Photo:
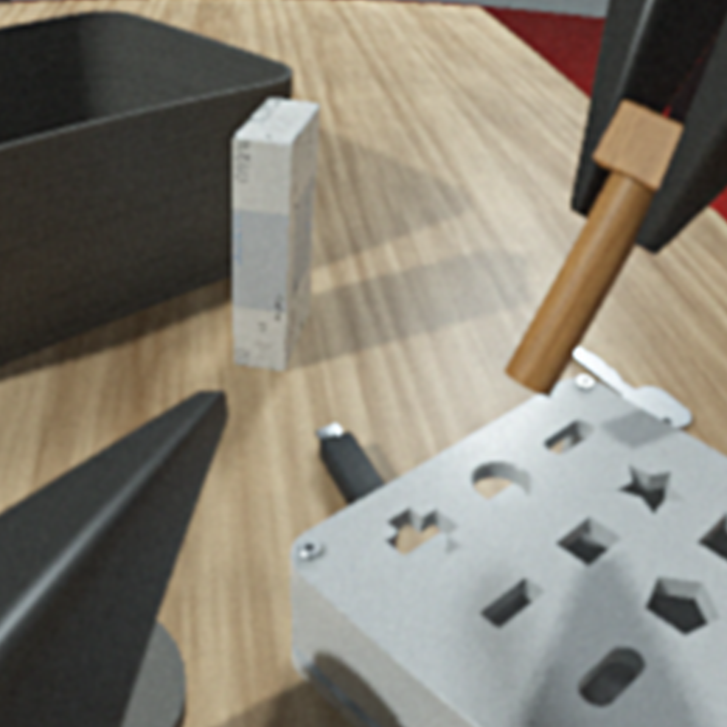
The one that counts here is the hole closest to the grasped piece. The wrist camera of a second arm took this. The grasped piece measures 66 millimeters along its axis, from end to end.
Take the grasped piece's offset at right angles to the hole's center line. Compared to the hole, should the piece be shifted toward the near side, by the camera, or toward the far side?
Toward the near side, 4.4 mm.
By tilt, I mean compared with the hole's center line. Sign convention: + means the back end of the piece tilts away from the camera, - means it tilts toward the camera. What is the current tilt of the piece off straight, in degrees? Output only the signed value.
+24
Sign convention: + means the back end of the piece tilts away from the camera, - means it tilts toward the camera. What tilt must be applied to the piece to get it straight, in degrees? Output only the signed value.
-24
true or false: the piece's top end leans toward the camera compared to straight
false
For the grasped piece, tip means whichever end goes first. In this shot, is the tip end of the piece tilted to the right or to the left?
It's tilted to the left.
